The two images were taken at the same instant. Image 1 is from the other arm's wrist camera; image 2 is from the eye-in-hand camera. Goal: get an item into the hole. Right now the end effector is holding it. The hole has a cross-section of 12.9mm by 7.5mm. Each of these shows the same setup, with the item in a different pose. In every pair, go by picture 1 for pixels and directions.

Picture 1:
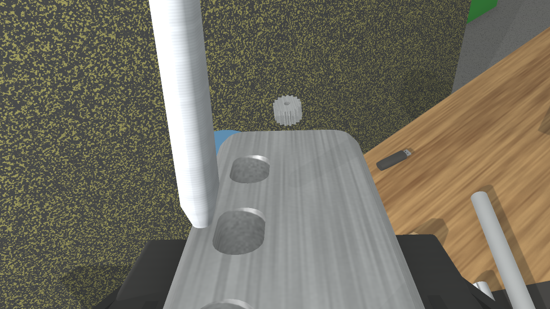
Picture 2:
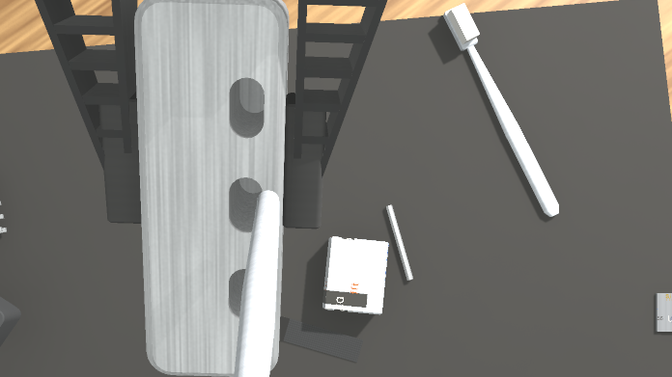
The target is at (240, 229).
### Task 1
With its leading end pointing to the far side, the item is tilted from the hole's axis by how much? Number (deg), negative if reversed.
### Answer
1
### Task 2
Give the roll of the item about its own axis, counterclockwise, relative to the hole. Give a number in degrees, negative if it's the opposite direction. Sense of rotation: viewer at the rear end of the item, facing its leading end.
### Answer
1

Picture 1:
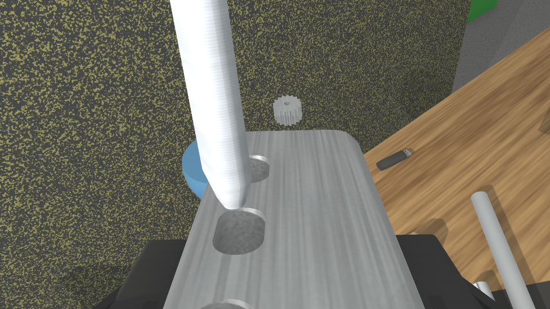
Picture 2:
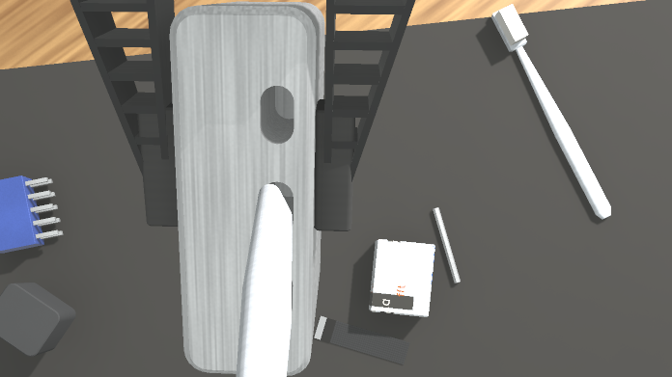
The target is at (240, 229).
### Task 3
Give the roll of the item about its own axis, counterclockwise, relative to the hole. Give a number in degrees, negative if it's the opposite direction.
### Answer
27

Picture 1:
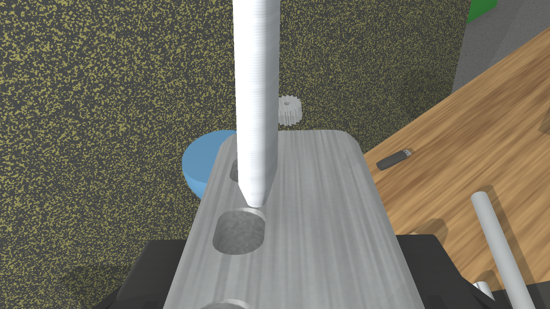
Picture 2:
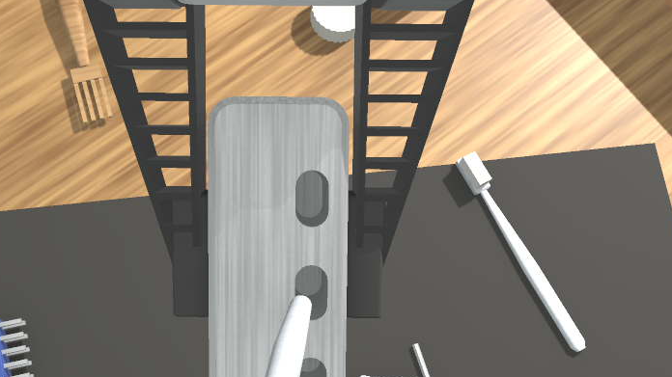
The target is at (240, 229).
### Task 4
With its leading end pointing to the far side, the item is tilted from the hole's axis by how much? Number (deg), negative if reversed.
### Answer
3
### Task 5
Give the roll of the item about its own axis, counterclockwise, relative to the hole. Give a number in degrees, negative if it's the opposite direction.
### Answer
-10

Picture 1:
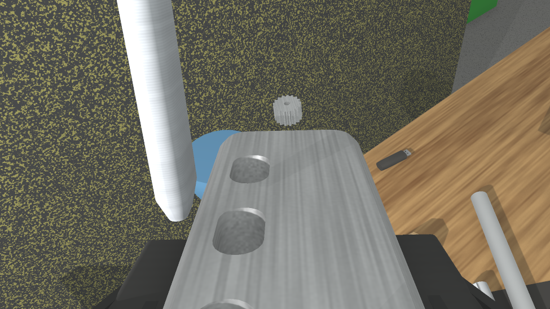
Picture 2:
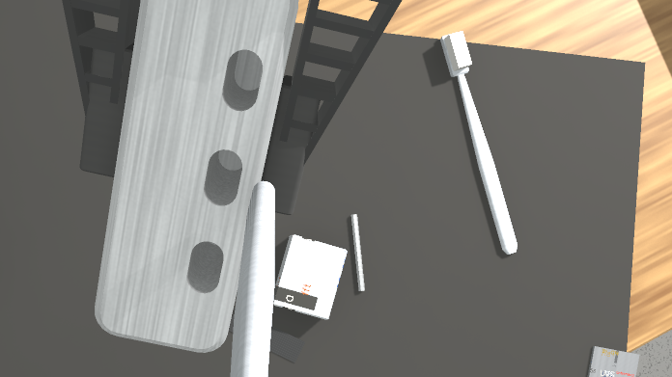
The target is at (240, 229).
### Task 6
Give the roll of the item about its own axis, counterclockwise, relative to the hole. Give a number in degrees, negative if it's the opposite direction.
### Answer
-1

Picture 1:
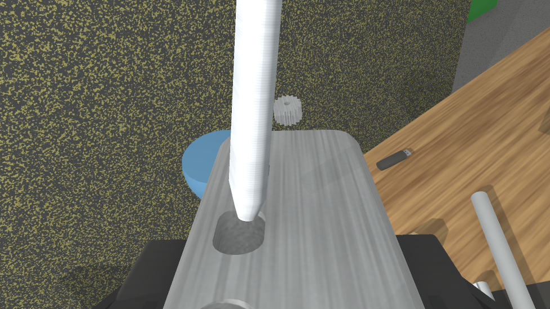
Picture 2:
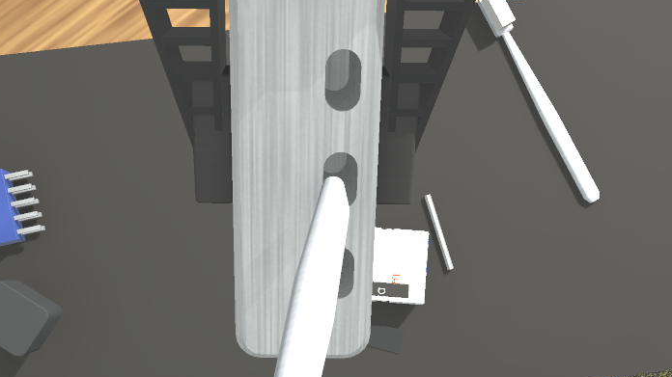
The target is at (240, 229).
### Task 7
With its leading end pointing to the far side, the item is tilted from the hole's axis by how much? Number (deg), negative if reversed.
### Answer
0
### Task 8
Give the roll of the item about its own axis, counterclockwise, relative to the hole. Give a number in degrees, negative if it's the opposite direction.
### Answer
14
